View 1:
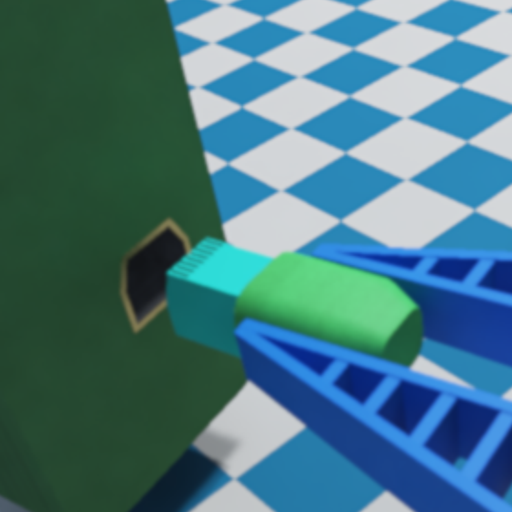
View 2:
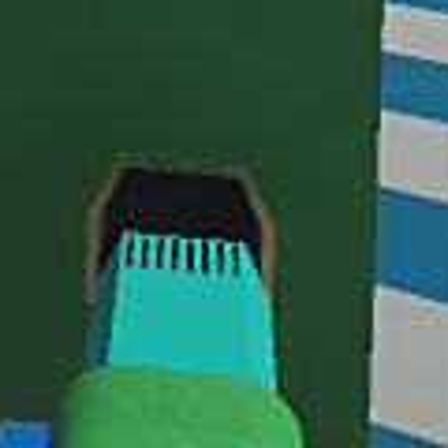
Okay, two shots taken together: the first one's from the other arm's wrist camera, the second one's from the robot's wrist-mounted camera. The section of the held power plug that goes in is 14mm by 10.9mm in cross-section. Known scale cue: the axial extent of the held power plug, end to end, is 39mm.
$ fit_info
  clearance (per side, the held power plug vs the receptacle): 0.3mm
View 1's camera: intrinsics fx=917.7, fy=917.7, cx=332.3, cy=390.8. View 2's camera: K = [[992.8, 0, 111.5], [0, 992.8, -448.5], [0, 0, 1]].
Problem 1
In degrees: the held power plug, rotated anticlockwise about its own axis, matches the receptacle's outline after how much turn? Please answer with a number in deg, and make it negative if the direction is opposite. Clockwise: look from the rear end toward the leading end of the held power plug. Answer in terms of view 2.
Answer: 0
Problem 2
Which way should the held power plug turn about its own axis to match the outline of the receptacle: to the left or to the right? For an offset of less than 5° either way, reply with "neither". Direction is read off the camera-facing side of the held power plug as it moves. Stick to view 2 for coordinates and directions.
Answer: neither
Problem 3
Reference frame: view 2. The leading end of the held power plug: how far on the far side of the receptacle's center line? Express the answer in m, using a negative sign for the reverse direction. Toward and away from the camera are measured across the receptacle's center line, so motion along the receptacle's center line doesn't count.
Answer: 0.000
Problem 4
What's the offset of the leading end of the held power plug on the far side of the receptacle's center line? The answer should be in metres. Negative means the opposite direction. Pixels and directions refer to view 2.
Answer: 0.000
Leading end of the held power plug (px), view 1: (194, 282)
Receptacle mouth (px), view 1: (157, 271)
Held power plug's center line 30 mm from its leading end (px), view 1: (352, 333)
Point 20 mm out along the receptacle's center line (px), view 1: (253, 302)
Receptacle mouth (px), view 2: (180, 236)
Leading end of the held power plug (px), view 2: (181, 302)
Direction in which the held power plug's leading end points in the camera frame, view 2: [0.09, 0.00, 1.00]
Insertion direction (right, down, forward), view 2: [0.09, 0.00, 1.00]
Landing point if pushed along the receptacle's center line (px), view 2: (183, 236)
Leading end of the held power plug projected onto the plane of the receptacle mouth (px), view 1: (158, 270)
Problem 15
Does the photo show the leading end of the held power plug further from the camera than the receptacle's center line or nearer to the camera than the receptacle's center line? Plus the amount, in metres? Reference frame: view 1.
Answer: 0.000 m
